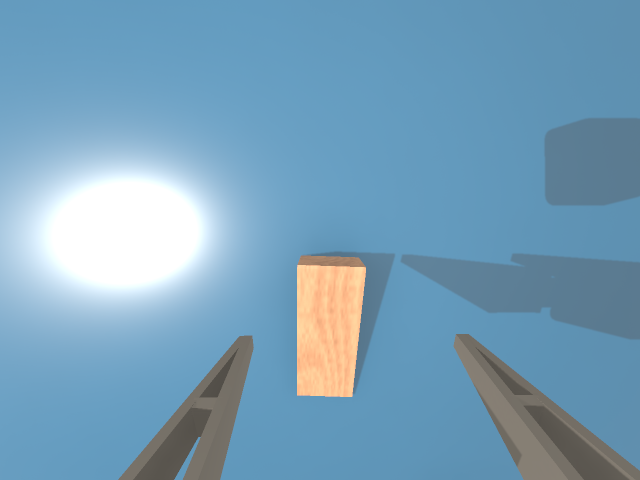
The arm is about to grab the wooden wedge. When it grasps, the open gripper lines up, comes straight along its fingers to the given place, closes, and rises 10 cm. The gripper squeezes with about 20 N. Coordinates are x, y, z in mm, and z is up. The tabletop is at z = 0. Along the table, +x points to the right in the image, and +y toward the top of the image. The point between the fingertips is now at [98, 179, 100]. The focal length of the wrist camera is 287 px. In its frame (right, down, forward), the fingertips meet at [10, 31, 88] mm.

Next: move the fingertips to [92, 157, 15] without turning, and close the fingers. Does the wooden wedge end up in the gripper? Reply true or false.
true

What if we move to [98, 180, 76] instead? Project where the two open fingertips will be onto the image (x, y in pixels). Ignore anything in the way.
[267, 311] and [426, 309]

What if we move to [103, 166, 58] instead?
[284, 325] and [420, 324]

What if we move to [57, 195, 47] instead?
[191, 258] and [320, 256]

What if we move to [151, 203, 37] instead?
[383, 239] and [503, 238]
